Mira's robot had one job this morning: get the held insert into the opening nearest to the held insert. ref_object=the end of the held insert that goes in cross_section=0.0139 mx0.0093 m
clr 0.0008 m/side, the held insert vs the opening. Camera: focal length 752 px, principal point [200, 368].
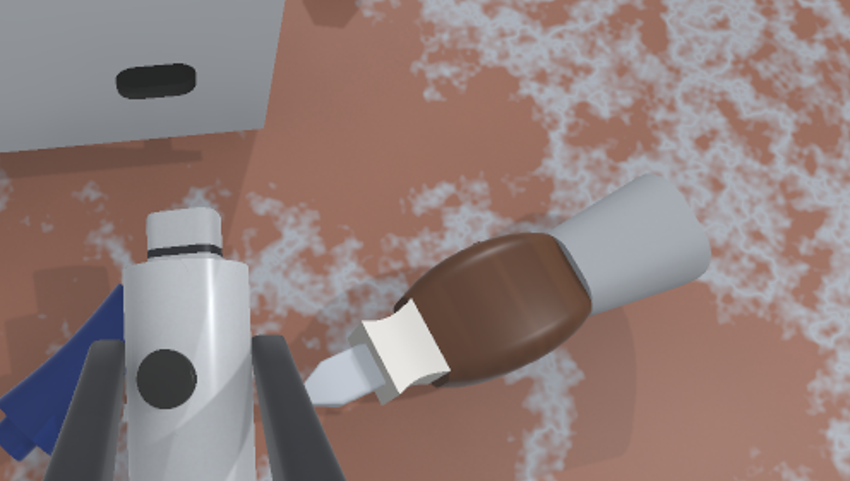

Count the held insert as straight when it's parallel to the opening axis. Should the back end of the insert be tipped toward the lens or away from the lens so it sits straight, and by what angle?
Toward the lens, 10°
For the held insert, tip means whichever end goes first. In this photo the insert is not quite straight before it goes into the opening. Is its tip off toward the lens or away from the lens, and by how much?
Toward the lens, 10°
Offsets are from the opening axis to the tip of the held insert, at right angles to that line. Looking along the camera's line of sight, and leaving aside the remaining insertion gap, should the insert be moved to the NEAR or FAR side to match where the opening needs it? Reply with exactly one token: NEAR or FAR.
NEAR
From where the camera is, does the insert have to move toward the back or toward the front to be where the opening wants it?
front
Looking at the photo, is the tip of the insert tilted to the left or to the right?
To the right.
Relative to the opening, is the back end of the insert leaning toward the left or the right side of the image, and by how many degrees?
Toward the left side, 4 degrees
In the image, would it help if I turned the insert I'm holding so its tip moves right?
No
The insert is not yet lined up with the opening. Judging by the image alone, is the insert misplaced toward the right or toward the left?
Toward the right
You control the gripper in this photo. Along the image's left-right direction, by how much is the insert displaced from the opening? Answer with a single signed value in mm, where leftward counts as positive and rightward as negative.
-2.6 mm
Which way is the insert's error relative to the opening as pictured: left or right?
Right
